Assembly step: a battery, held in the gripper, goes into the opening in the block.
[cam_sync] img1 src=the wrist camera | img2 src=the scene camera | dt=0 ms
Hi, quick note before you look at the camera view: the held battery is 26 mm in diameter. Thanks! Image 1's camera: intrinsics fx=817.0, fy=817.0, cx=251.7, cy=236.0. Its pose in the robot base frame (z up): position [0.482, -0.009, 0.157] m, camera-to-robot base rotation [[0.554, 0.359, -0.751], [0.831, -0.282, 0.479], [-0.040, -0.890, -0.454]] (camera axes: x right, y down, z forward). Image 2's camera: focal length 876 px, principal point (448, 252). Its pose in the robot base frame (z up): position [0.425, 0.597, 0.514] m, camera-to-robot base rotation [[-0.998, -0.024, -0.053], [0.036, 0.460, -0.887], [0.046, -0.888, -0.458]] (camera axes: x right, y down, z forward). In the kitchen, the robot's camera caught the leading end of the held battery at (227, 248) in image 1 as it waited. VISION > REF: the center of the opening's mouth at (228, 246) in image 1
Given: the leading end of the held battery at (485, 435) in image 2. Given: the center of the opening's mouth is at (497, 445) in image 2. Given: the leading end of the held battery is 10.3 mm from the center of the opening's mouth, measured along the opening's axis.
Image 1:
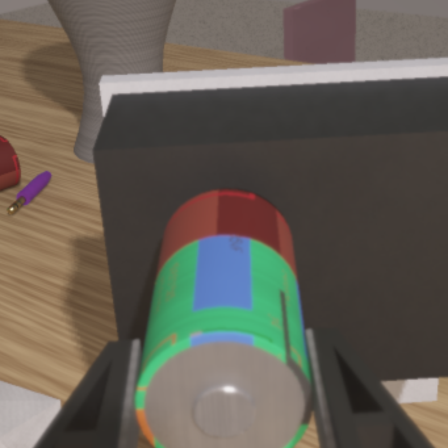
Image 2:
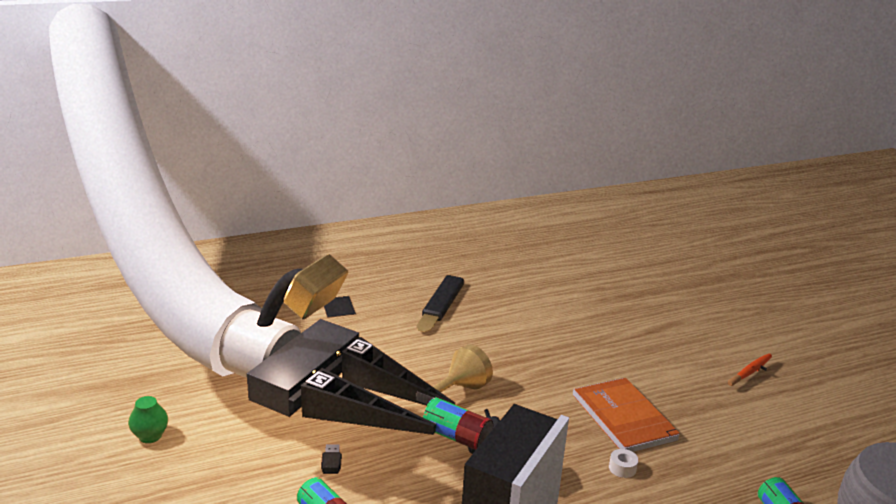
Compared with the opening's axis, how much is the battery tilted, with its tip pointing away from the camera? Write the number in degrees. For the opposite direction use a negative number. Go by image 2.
-1
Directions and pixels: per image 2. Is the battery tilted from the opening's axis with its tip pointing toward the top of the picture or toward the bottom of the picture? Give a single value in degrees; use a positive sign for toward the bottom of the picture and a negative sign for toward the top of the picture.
1
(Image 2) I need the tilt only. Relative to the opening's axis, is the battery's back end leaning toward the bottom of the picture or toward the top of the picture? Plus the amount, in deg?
1° up
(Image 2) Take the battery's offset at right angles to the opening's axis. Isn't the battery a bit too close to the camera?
Yes
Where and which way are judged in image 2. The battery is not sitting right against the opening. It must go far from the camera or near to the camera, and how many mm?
Far from the camera, by 3.2 mm.
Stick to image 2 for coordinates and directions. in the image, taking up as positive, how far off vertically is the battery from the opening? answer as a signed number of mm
+3.8 mm
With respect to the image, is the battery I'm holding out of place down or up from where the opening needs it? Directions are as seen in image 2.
up
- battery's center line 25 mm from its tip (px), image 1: (226, 315)
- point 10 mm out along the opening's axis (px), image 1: (229, 269)
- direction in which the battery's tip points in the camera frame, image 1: [-0.02, -0.45, 0.89]
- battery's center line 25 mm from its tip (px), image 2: (457, 424)
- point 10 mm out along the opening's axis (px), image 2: (485, 440)
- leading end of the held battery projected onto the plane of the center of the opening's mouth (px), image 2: (497, 440)
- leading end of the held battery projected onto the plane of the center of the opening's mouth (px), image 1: (226, 225)
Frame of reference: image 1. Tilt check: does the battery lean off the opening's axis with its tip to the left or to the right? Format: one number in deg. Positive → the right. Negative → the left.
2
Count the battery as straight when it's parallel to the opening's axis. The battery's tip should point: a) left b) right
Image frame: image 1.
a
